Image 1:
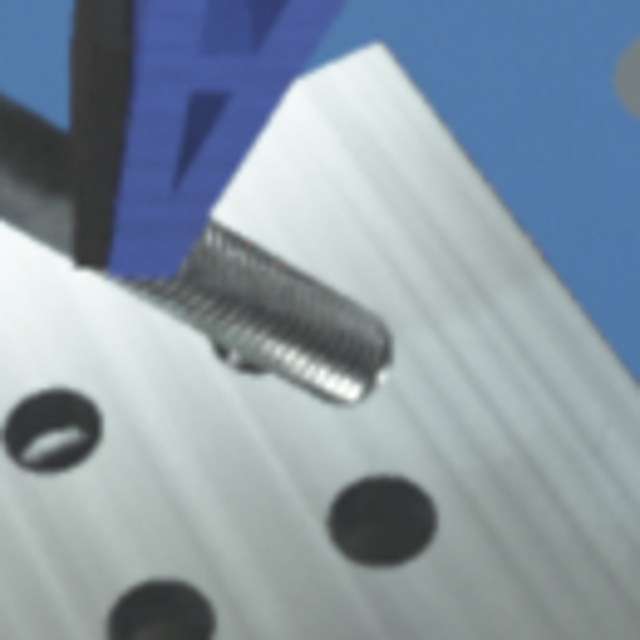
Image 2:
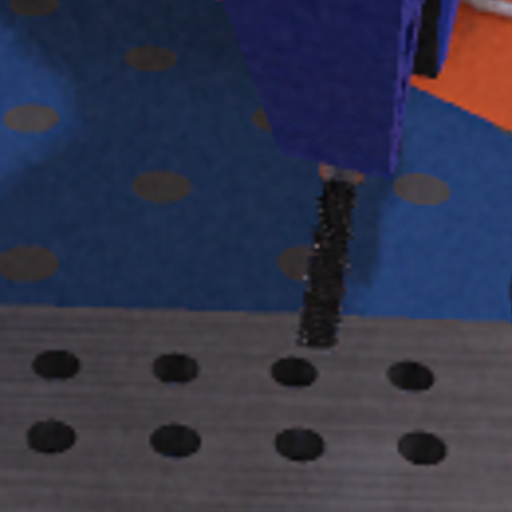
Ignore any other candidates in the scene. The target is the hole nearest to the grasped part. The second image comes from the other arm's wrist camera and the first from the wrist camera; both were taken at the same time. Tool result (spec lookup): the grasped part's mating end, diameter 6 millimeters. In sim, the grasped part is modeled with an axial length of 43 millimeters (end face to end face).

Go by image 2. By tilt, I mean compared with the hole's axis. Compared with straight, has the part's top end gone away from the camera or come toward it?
Away
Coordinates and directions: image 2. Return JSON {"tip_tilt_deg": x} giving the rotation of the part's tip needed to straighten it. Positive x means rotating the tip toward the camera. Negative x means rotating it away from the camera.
{"tip_tilt_deg": -32}
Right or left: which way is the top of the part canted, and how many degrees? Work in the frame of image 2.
Right, 2 degrees
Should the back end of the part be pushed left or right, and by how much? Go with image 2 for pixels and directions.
Left, 2°
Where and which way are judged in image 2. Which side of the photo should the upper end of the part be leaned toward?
The left.
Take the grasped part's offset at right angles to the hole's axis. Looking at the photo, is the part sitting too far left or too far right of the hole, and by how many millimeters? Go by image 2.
Too far right, 1 mm
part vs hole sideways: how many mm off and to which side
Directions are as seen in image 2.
1 mm, right
